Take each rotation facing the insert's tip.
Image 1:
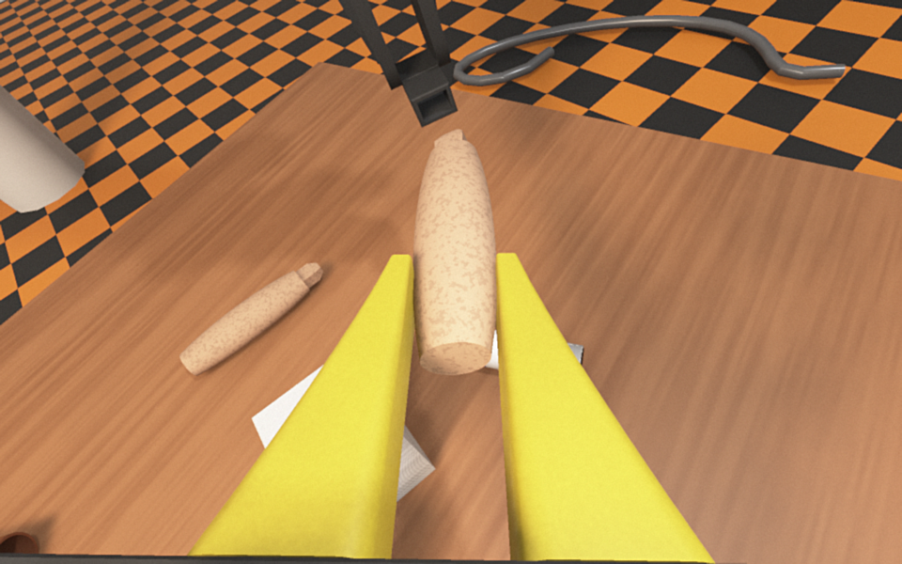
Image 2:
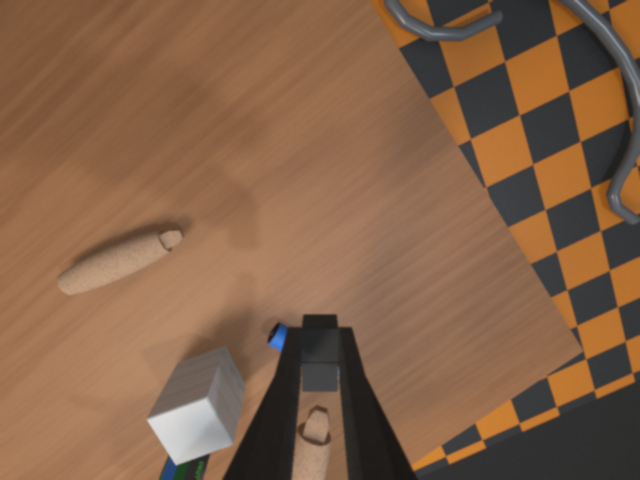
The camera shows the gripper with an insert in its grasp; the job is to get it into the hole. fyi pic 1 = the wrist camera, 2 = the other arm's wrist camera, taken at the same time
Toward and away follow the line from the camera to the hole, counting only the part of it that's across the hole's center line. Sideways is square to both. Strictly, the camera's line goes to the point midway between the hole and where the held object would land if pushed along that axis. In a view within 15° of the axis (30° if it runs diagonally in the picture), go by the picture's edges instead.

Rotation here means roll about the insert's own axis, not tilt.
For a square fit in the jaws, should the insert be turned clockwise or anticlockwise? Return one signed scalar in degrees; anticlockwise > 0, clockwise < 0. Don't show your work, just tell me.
23
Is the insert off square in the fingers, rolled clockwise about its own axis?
Yes
